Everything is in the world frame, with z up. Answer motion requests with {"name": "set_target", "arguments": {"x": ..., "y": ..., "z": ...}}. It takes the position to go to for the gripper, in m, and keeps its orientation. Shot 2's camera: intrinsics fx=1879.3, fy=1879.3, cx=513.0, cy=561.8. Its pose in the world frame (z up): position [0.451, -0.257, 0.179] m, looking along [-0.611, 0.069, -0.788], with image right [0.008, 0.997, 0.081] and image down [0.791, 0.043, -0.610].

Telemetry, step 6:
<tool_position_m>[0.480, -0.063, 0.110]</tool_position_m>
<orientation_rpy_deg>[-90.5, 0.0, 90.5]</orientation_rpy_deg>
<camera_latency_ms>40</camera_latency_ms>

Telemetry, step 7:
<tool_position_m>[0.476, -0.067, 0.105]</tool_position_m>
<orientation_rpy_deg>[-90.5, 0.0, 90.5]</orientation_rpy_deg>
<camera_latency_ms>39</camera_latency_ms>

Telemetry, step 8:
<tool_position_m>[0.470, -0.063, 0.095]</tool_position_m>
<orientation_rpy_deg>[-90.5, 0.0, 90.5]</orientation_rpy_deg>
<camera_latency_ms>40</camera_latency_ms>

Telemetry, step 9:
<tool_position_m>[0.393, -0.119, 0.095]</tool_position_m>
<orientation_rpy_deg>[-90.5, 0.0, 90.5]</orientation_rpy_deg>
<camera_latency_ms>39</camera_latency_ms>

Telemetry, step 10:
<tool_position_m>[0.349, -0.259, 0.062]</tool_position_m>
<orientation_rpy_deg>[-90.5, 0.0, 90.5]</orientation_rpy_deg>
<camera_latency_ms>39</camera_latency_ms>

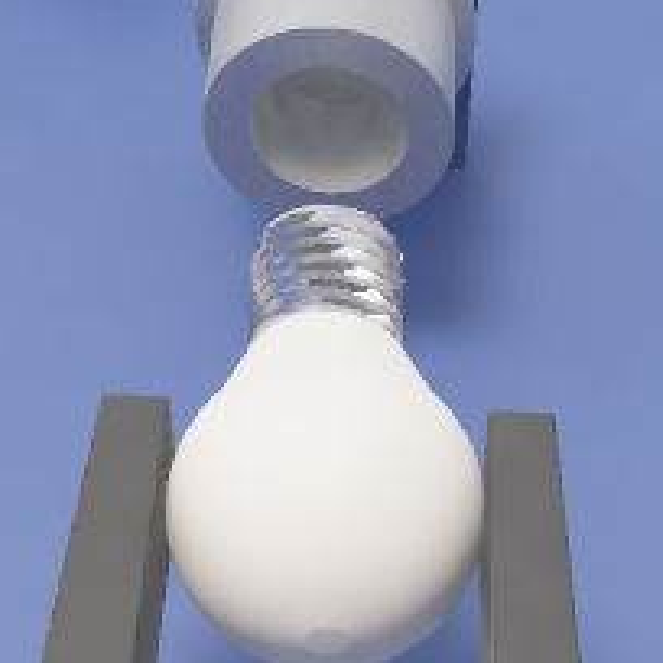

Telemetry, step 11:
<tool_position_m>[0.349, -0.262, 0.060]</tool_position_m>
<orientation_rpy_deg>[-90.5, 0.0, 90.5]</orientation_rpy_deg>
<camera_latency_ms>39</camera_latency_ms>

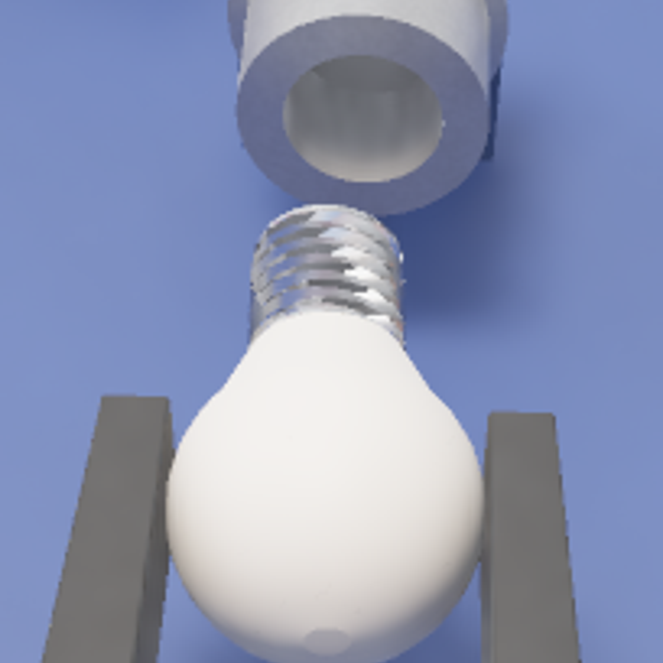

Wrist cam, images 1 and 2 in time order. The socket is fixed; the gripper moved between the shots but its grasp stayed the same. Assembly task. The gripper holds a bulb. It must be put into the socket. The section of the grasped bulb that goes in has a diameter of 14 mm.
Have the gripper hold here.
{"name": "set_target", "arguments": {"x": 0.349, "y": -0.262, "z": 0.060}}

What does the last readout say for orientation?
[-90.5, 0.0, 90.5]
